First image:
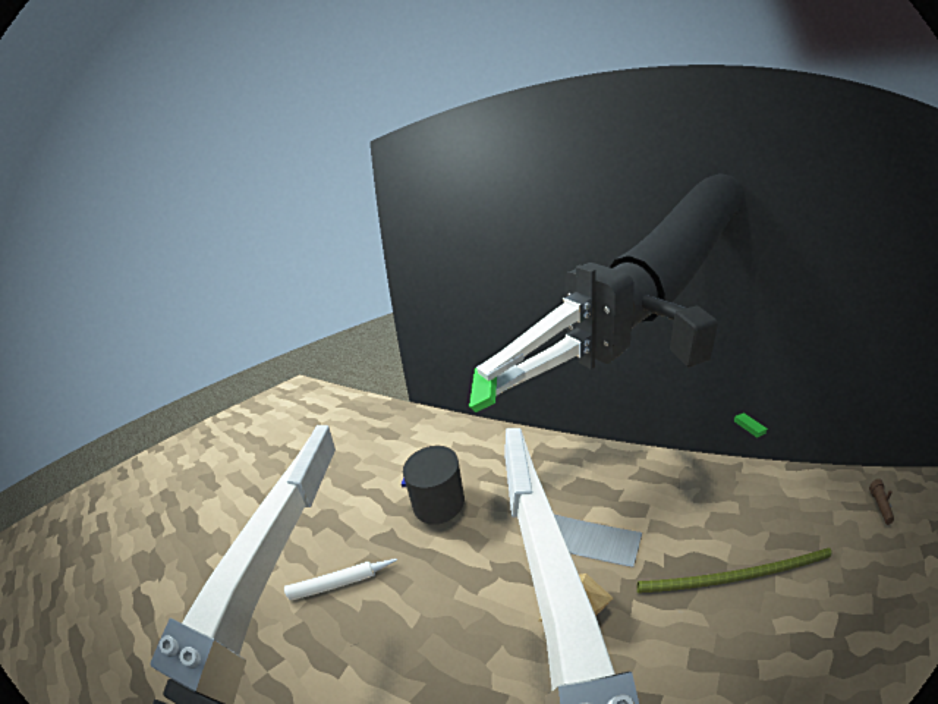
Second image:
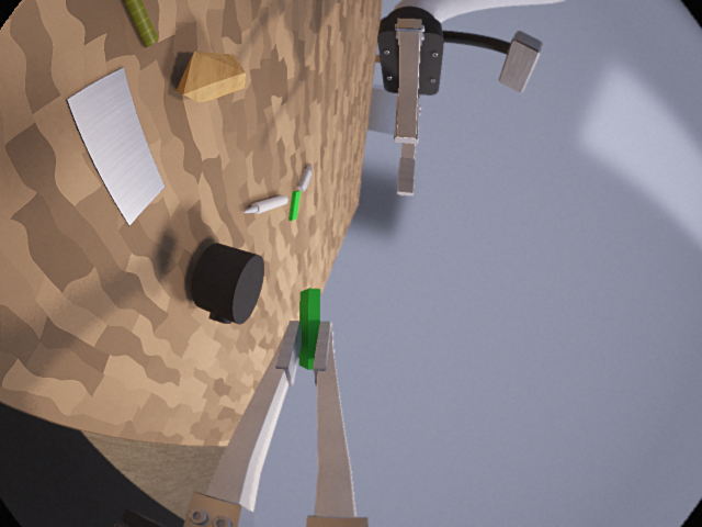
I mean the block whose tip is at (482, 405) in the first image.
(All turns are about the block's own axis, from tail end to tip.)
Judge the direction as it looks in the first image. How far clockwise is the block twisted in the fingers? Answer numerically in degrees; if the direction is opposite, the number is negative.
-27
